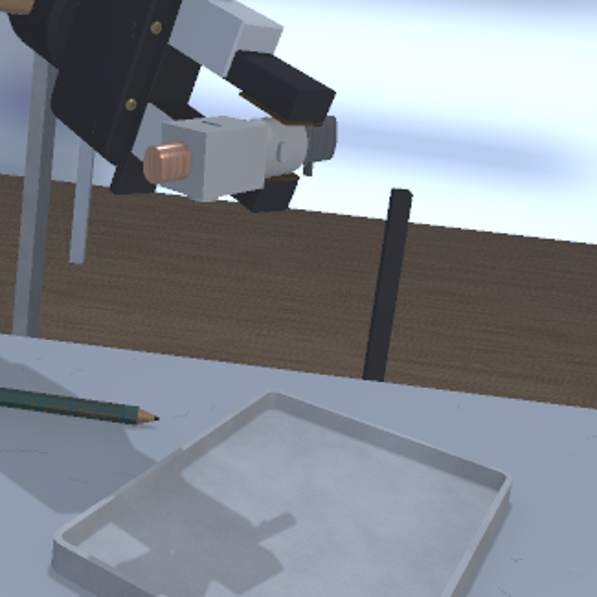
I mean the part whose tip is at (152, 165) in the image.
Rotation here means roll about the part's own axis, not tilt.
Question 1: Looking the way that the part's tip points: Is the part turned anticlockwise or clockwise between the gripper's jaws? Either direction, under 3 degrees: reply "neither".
Clockwise
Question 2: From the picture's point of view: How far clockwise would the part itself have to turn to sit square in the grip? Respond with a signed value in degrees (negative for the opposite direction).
17
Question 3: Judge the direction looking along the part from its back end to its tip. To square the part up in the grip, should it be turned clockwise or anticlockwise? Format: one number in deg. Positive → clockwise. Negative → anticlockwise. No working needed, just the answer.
-17
